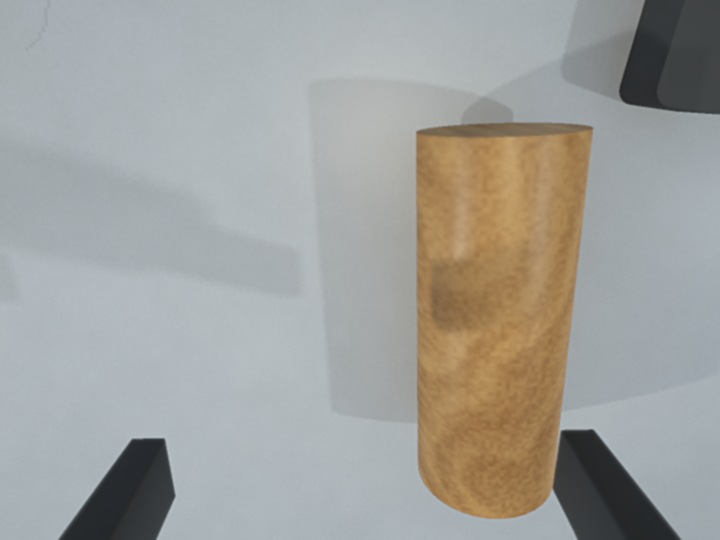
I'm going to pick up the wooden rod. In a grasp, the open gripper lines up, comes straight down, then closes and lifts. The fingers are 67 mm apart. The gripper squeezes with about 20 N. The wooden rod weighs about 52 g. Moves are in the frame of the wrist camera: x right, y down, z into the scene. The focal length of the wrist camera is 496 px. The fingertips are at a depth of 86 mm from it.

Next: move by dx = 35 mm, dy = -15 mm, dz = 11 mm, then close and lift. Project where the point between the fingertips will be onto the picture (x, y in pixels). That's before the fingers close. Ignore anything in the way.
[539, 366]

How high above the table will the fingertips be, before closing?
41 mm

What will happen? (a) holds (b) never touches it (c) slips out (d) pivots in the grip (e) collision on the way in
b
